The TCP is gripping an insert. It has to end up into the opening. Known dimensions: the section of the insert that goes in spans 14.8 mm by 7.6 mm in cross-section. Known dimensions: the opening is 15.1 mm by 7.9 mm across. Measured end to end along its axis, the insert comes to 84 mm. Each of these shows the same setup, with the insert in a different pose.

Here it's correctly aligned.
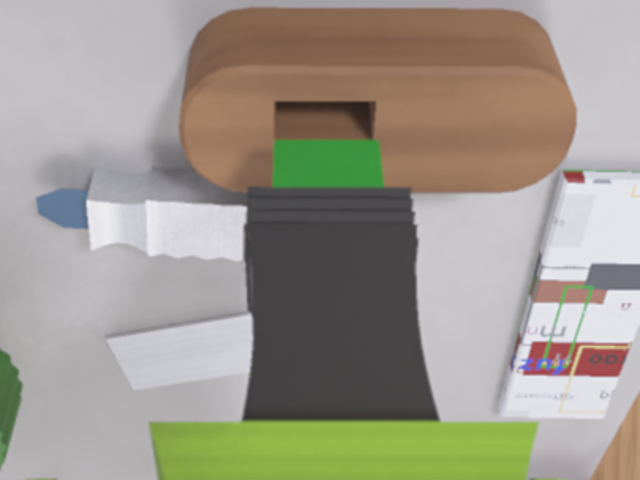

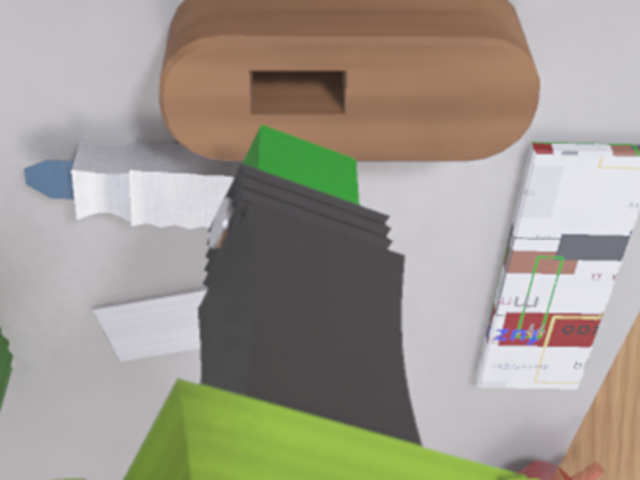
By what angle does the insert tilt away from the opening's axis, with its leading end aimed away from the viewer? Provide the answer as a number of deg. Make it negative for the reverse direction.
0

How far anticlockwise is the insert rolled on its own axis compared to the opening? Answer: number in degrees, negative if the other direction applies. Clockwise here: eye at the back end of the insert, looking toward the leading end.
-24

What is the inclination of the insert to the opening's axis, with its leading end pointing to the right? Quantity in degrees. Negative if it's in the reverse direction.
0
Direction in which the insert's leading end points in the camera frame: [-0.01, -0.69, 0.72]

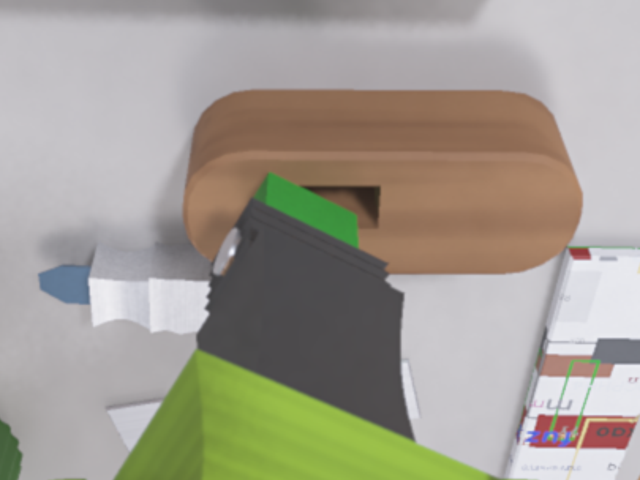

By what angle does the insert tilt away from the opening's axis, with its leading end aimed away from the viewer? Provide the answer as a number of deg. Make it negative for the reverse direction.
6

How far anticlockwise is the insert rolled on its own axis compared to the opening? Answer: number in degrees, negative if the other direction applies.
-29

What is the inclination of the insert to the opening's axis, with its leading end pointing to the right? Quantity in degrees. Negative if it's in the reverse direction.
0
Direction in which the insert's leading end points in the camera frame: [0.01, -0.58, 0.82]
